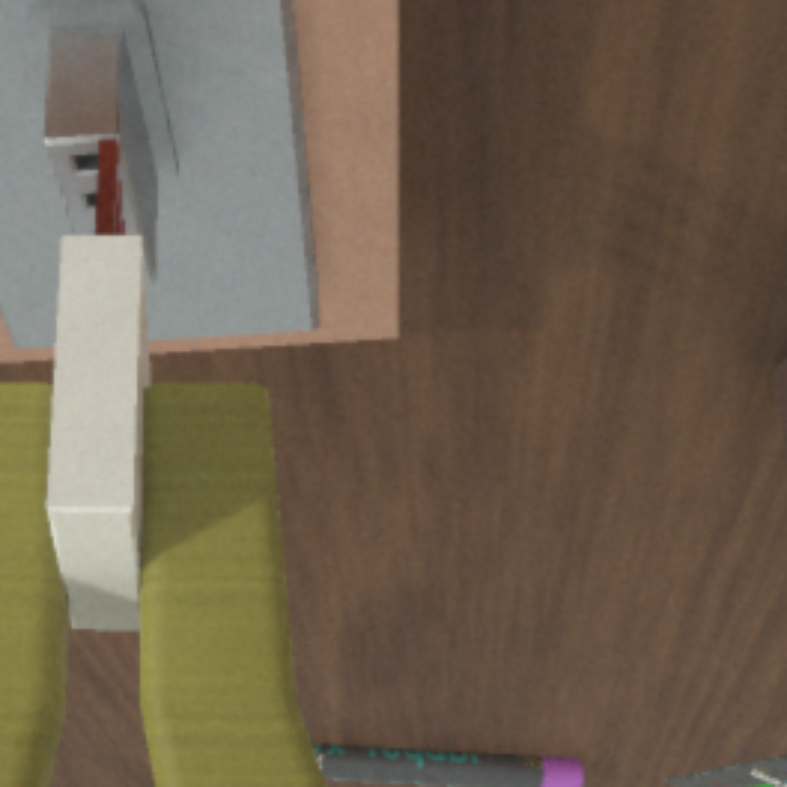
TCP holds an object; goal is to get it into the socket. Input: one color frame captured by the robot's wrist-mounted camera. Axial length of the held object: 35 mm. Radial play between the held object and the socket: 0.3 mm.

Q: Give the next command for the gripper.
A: Swing the object's back end 2° farther from the camera, pivoting on its tip. Turn it 7° counterclockwise, as seen from its back end. Move the object 0.9 mm left and 4.1 mm farther from the camera. Then push it straight in.
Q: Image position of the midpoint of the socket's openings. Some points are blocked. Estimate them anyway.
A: (103, 220)
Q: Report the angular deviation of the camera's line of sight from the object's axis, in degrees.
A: 51°
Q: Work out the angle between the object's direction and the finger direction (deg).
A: 12°
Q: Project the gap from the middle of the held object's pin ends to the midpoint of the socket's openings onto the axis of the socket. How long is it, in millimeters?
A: 1.5 mm
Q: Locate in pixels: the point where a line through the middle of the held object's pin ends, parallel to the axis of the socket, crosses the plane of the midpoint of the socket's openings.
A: (115, 191)
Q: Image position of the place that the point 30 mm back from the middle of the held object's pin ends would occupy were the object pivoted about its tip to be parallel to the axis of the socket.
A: (104, 521)
